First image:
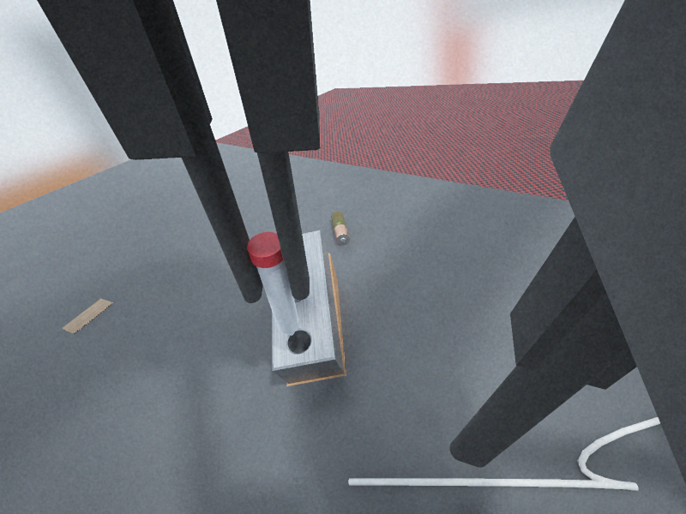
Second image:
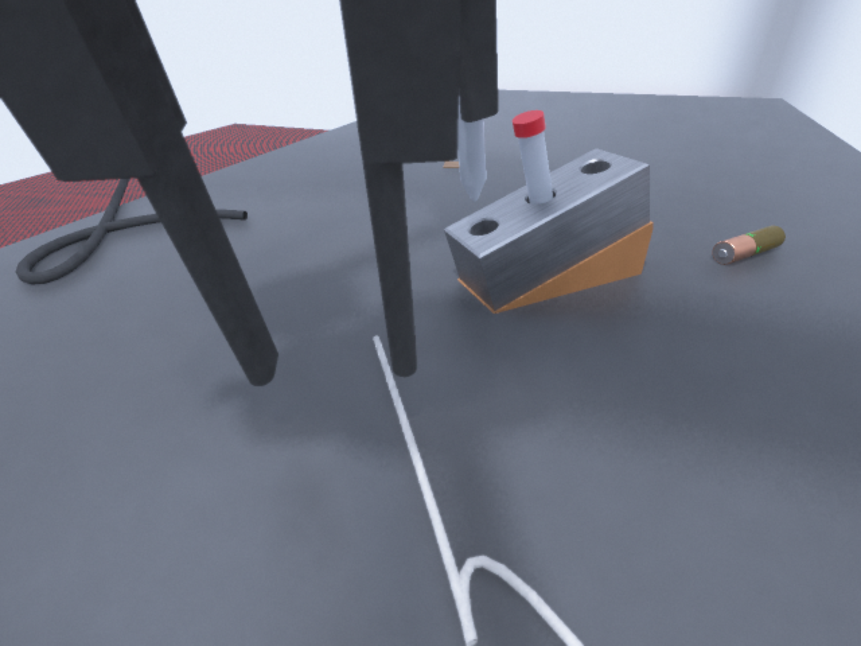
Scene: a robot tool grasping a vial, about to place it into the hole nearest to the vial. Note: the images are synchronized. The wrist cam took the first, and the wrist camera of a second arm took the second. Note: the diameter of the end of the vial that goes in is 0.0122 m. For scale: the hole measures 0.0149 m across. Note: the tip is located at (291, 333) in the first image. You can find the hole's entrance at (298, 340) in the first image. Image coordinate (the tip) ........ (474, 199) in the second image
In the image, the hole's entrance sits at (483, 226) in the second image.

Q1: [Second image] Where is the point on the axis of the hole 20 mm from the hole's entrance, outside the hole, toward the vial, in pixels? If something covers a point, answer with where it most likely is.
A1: (474, 191)

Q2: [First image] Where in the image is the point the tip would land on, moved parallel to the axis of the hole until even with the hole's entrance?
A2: (298, 342)

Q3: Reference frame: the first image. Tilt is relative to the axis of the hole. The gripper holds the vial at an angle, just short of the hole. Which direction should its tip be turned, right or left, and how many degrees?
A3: Right, 8 degrees

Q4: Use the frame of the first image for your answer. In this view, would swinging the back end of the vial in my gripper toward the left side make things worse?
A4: No

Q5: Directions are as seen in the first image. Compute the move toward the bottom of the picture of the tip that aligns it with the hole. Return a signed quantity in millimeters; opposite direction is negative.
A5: -0.9

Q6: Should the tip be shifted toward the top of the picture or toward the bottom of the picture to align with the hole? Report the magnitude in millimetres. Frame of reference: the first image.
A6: Up, 0.9 mm

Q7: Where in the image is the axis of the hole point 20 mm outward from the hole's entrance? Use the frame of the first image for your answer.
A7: (289, 329)

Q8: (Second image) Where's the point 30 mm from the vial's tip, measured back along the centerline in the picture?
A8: (470, 140)

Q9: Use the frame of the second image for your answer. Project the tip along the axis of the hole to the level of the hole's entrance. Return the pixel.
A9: (481, 227)

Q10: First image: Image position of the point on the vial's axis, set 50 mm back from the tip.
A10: (275, 280)

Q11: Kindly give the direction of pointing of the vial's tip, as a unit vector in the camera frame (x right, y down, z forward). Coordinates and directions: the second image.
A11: [0.13, 0.70, 0.71]

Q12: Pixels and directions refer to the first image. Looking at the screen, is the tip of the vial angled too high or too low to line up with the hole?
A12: Too low

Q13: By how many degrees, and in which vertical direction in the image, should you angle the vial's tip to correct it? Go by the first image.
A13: 8° up
